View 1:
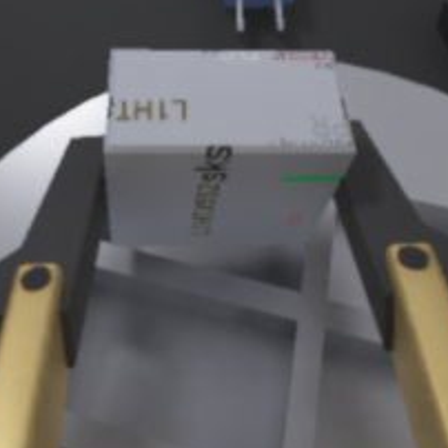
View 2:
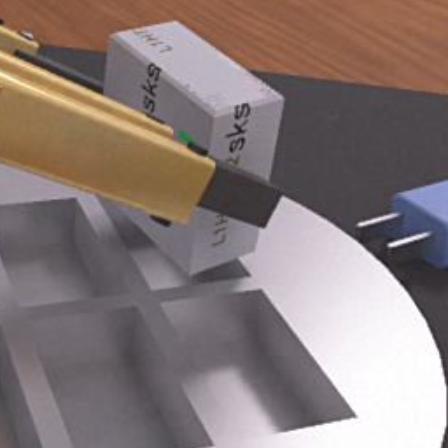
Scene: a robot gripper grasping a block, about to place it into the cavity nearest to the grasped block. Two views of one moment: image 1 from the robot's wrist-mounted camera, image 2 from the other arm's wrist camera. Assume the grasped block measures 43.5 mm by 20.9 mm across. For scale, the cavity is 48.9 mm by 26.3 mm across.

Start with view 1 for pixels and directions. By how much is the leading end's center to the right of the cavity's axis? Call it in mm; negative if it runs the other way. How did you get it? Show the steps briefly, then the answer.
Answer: Leading end at [207, 199], cavity at [206, 207]
Gap along the axis ≈ 4.6 mm
Pushed straight in, it lands at [208, 208]
Its miss has a component of 2.0 px to the right
Scale that way ≈ 4.16 px/mm
Offset = 2.0 / 4.16 = 0.5 mm
Final answer: 0.5
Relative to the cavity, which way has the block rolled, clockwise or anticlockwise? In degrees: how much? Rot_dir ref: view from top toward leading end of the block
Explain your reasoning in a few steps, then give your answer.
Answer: Across its leading end, its midline runs from [118, 200] to [294, 199]
Matched to the cavity, that would run from [123, 175] to [294, 225]
So it's rolled about 17° anticlockwise
Final answer: Anticlockwise, 17 deg
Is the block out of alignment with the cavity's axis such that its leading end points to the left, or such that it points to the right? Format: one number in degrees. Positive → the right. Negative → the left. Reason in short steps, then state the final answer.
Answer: Leading end at [207, 199]
30 mm back along its center line: [219, 138]
If it were straight, that would be at [200, 134]
The difference has a component of 18.0 px to the right
At about 4.96 px/mm, that's 18.0 / 4.96 = 3.6 mm
Its top leans asin(3.6 / 30) = 7° that way, so its leading end points to the left
Final answer: -7
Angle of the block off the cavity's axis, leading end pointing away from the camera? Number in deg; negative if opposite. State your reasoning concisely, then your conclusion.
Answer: Leading end at [207, 199]
30 mm back along its center line: [219, 138]
If it were straight, that would be at [200, 134]
The difference has a component of 5.8 px nearer to the camera
At about 4.55 px/mm, that's 5.8 / 4.55 = 1.3 mm
Its top leans asin(1.3 / 30) = 2° that way, so its leading end points further from the camera
Final answer: 2
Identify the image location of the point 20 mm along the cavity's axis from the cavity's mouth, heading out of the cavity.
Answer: [202, 168]
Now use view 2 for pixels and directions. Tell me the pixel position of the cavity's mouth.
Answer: [169, 233]
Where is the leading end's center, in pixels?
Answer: [171, 219]
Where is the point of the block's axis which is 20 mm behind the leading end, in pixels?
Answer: [180, 154]
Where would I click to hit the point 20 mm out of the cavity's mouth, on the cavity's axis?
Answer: [175, 164]
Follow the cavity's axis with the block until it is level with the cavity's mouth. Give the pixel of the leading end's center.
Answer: [170, 234]
